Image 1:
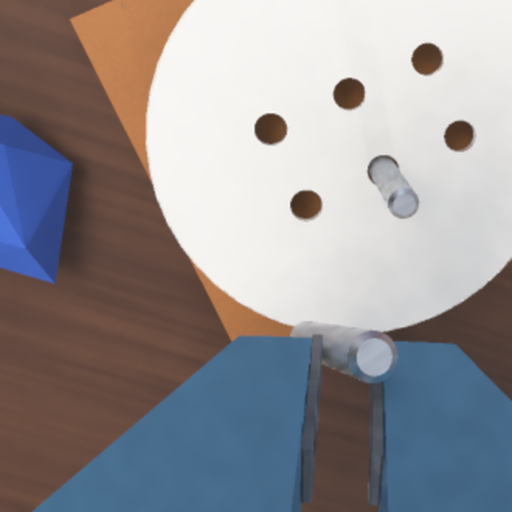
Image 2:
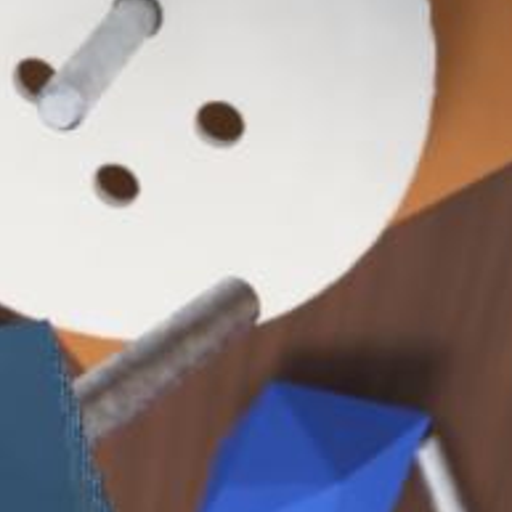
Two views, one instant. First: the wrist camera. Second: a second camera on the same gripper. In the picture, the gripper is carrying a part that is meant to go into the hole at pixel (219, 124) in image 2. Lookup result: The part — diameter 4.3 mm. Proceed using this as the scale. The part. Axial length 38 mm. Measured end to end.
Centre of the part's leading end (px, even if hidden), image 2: (242, 298)
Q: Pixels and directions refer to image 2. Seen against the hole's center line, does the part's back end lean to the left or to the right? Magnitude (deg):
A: Left, 20.2°
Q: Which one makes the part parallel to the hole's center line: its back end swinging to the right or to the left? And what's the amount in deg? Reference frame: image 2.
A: Right, 20.2°
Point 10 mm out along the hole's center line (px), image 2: (194, 170)
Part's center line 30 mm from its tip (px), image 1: (355, 351)
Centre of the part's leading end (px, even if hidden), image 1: (306, 338)
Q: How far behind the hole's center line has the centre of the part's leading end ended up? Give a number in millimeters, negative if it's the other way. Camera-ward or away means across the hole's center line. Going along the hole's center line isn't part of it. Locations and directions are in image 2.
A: -4.4
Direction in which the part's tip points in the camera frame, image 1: [-0.22, 0.18, 0.96]
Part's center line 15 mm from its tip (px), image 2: (120, 387)
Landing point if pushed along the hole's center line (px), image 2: (313, 125)
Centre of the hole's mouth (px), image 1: (306, 205)
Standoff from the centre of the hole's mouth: 31.6 mm
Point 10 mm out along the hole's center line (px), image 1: (308, 221)
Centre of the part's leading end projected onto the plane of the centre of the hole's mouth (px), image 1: (299, 261)
